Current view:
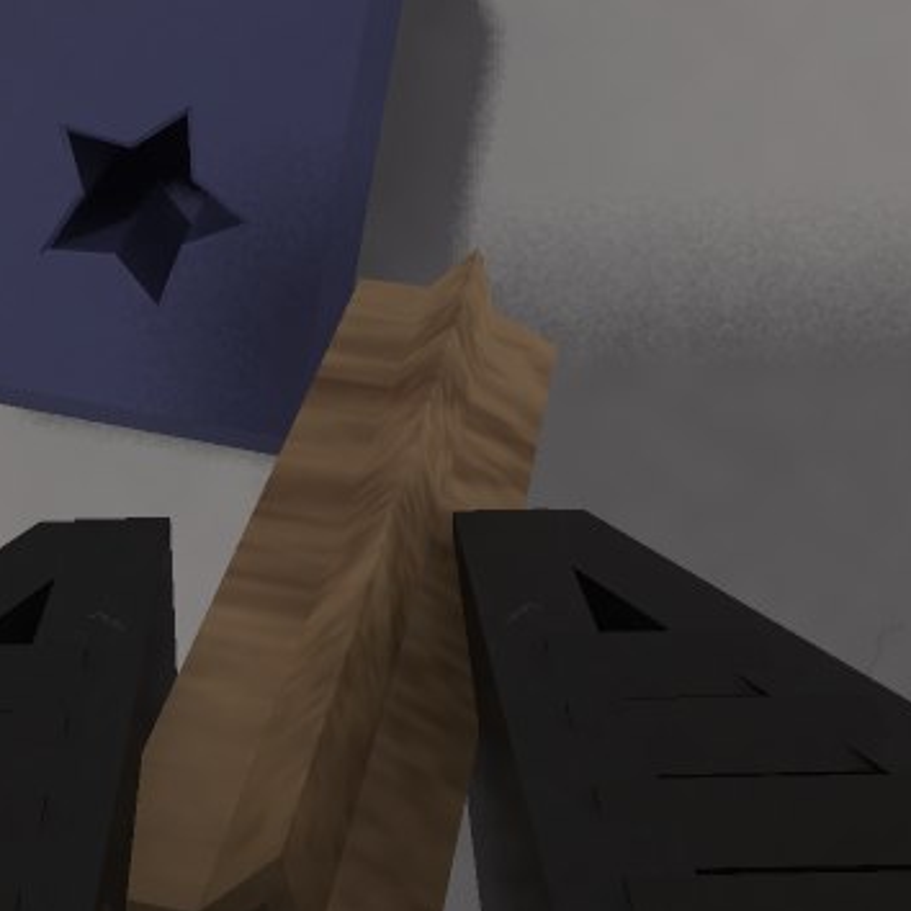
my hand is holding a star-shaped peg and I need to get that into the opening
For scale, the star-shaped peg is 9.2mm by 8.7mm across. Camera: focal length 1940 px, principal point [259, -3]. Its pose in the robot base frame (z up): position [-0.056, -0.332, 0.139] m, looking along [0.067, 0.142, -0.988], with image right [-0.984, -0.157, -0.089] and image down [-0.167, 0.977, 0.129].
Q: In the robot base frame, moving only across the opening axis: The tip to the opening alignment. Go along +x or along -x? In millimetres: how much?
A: +x, 17.4 mm
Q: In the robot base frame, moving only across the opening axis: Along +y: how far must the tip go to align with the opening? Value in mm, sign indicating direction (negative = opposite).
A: 2.7
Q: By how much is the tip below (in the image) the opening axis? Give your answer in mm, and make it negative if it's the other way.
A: 0.1
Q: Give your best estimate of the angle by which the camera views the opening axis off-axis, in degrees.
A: 16.1 degrees
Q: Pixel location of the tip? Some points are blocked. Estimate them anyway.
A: [450, 335]
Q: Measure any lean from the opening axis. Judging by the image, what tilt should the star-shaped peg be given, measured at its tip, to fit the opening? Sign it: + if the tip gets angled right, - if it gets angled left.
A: -8.3°
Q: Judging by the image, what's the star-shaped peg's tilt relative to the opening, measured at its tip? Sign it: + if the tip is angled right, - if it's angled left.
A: 8.3°
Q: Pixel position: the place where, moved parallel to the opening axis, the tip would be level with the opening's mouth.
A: [447, 214]
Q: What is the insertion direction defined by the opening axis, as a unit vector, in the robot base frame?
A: [0.00, 0.00, -1.00]
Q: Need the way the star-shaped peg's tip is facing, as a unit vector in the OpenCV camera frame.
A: [0.23, -0.26, 0.94]
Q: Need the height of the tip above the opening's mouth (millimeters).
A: 22.8 mm
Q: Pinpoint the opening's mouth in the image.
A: [139, 205]
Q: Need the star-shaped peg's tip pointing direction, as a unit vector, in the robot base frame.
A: [-0.12, -0.16, -0.98]
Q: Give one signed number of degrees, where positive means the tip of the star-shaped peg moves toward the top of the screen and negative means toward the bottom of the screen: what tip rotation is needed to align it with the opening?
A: -7.9
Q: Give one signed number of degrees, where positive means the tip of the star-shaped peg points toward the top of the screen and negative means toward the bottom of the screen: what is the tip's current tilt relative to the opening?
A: 7.9
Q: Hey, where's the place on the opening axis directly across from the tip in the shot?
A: [65, 323]
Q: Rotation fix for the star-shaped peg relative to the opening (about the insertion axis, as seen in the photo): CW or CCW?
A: CW
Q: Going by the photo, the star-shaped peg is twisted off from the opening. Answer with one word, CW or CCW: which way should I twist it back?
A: CW
